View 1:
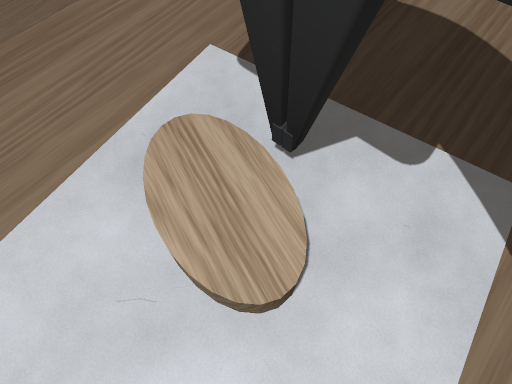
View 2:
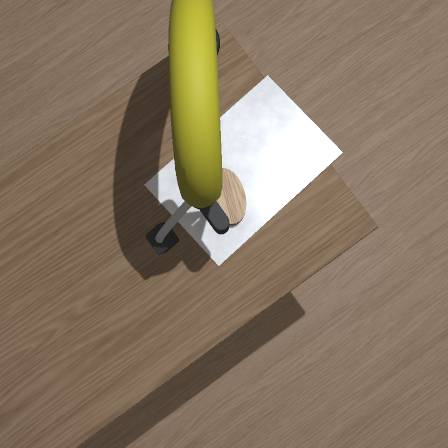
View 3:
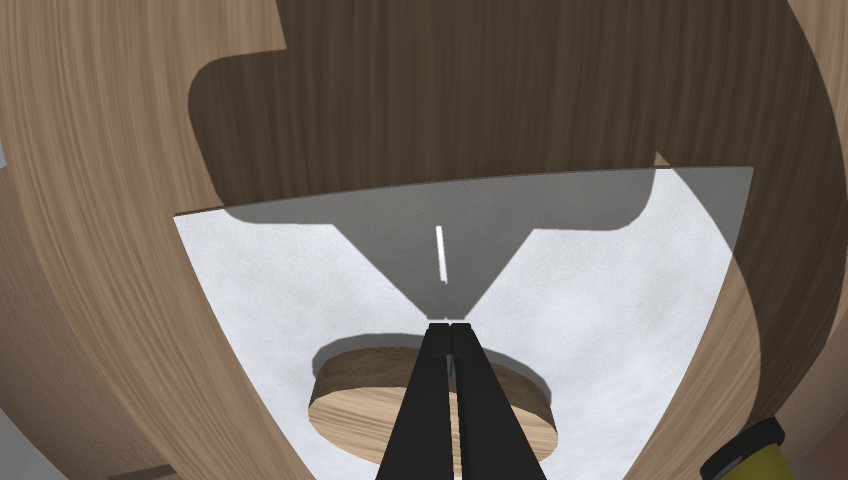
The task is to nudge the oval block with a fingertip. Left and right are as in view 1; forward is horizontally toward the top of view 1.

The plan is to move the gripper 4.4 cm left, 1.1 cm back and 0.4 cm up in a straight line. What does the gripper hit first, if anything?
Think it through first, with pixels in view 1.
Path of the gripper's tip: [287, 140] to [205, 153]
Height above the table: 1.0 cm to 1.4 cm
After 1.3 cm, a finger hits the oval block at [249, 134].
Answer: The oval block
